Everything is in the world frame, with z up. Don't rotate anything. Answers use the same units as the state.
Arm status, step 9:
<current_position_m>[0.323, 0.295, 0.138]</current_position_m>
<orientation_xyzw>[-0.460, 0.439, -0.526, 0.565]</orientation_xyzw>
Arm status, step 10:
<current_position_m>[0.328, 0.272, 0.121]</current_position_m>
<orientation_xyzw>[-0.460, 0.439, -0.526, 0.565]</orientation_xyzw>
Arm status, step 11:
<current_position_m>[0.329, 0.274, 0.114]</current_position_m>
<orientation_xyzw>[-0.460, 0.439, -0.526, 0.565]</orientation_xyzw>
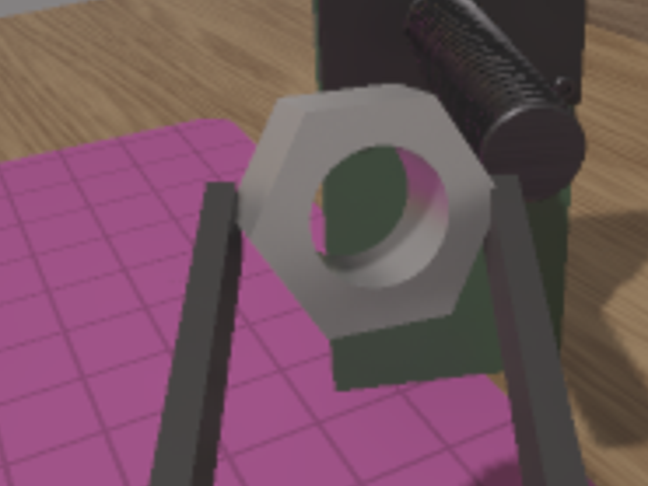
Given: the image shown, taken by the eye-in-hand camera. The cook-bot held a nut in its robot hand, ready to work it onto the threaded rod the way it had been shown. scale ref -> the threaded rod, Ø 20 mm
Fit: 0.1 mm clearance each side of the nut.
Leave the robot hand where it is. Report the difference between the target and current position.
[0.000, 0.000, 0.000]

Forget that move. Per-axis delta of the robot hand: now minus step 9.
[0.006, -0.021, -0.024]

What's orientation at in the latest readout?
[-0.460, 0.439, -0.526, 0.565]
